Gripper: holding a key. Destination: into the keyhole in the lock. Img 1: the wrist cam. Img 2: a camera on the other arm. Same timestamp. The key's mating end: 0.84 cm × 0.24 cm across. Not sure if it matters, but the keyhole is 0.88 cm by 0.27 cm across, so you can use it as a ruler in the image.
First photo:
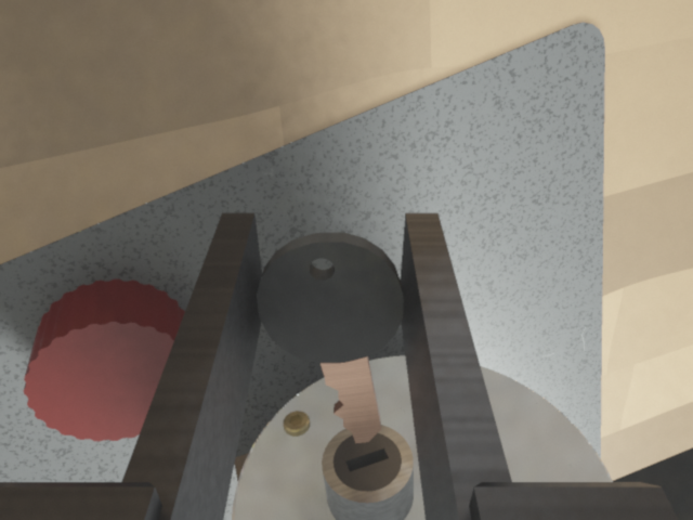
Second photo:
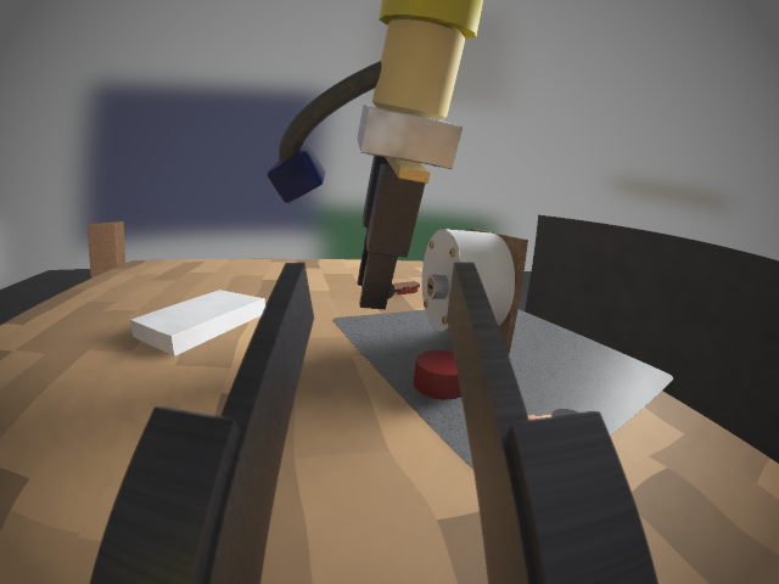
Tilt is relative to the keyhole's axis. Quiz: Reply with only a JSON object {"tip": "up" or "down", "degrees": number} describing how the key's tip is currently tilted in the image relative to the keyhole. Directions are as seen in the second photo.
{"tip": "up", "degrees": 6}

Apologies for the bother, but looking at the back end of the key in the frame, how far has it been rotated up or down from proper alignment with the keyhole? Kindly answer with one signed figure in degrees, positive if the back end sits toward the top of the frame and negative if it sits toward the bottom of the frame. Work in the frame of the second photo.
-6°

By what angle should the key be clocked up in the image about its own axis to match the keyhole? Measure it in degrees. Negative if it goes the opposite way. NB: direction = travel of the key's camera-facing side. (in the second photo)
19

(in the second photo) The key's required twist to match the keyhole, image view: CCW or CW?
CCW

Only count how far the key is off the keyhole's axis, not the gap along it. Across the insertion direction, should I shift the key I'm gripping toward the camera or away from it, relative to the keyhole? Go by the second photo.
I should shift it away from the camera.

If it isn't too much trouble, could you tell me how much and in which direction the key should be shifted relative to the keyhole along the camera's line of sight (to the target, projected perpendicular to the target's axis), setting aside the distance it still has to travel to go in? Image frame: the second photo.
1.5 mm away from the camera

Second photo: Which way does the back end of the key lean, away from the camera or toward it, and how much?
Toward the camera, 3 degrees.

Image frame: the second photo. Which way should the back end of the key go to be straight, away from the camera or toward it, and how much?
Away from the camera, 3 degrees.
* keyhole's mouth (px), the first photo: (367, 460)
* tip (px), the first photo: (362, 437)
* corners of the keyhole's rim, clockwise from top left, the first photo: (345, 461), (384, 448), (389, 458), (349, 472)
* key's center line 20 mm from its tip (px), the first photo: (344, 360)
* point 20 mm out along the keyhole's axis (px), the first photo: (361, 394)
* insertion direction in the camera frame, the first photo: [0.08, 0.84, 0.54]
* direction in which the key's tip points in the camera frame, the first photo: [0.17, 0.86, 0.48]
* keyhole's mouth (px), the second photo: (430, 286)
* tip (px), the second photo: (419, 285)
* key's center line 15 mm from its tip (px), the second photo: (401, 286)
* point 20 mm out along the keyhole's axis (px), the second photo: (405, 286)
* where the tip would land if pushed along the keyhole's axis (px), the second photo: (431, 285)
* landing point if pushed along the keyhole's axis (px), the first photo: (364, 468)
